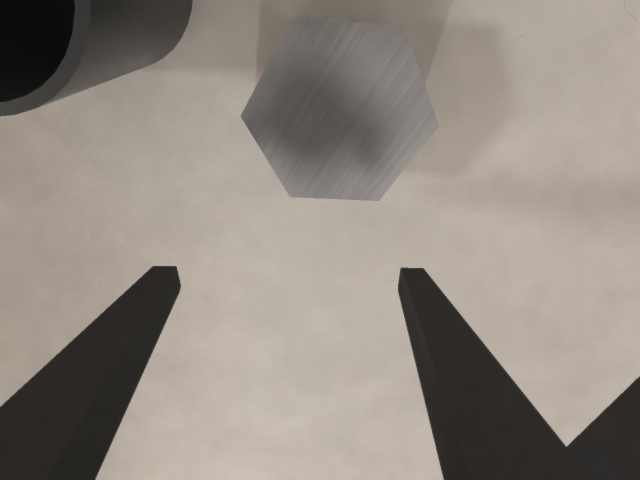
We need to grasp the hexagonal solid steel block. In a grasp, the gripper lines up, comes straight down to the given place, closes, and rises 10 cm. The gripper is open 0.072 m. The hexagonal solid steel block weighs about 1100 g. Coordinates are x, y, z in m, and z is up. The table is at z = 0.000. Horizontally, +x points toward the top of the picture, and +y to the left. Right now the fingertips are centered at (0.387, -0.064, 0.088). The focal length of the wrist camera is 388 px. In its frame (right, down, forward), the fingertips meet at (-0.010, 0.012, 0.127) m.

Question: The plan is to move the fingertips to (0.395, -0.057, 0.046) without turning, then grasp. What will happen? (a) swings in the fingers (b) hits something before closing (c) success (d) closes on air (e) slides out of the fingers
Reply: d

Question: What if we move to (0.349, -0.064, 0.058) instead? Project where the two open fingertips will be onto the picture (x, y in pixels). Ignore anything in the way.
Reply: (216, 303) and (378, 304)

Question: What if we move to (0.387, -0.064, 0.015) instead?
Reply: (225, 185) and (373, 186)

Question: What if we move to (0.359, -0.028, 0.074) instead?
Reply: (113, 309) and (295, 310)

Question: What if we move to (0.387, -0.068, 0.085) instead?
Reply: (193, 270) and (409, 272)
